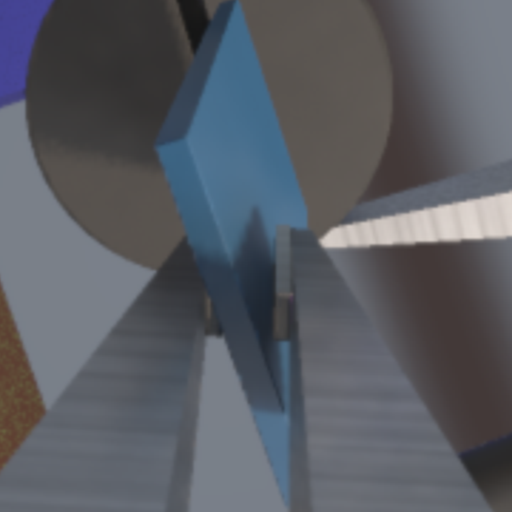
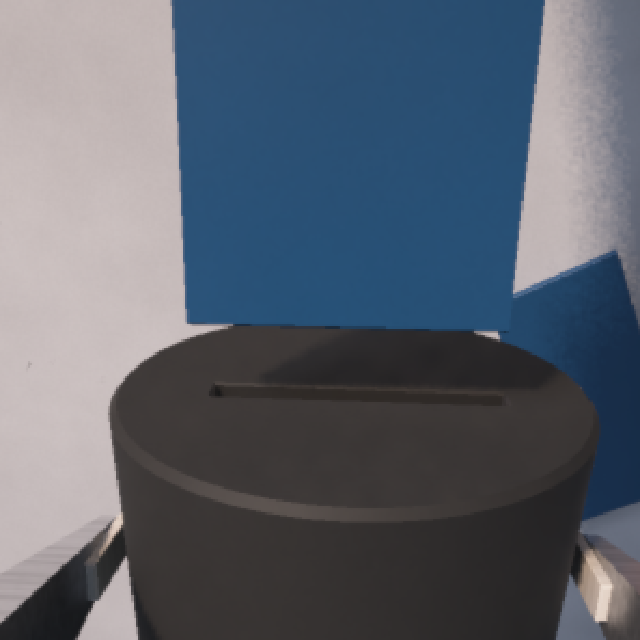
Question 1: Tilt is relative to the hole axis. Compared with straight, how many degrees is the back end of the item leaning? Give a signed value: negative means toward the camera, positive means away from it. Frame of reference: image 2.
+8°
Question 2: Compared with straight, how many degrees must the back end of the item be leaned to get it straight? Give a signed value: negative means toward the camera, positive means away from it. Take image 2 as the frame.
-8°
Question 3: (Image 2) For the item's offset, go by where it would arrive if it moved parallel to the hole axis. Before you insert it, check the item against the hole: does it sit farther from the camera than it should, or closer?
Closer
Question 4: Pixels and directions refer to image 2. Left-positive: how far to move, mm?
-1.7 mm
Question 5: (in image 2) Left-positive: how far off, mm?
1.7 mm
